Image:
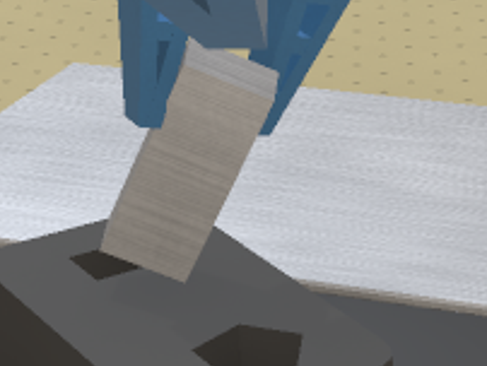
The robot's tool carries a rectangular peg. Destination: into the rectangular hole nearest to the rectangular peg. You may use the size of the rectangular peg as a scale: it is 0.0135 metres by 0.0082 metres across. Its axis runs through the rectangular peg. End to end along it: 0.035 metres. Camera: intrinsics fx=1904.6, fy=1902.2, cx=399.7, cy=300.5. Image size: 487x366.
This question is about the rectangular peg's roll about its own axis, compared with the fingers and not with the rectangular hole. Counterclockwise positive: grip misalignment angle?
-31.1°
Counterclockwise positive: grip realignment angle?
+31.1°
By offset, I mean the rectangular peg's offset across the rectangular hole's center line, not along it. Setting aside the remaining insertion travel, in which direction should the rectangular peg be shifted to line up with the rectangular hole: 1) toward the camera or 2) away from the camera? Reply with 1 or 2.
2
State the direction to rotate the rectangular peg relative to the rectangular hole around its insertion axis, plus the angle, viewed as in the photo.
counterclockwise, 33.4°
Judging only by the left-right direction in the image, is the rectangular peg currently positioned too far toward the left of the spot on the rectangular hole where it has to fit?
No
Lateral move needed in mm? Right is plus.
-2.9 mm
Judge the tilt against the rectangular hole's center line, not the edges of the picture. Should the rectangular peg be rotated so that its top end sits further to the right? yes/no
no
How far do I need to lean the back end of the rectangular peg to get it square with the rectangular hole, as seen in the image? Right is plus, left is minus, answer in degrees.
-23.8°
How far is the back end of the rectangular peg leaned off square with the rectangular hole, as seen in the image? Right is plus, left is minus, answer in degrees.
23.8°
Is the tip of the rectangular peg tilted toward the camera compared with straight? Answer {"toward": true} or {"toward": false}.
{"toward": false}
